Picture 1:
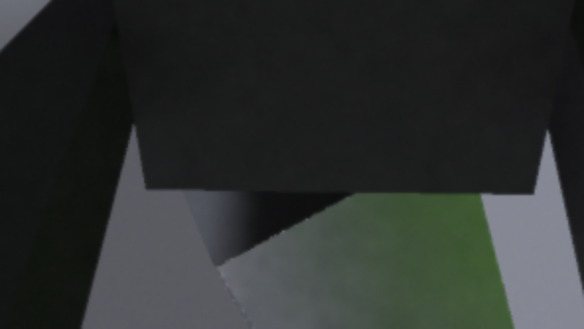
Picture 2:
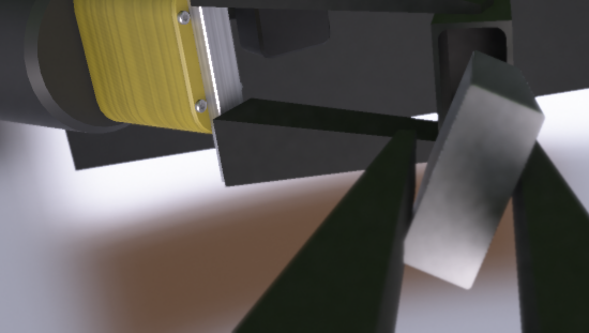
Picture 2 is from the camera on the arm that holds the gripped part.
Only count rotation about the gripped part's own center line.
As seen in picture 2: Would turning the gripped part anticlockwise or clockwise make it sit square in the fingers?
Anticlockwise
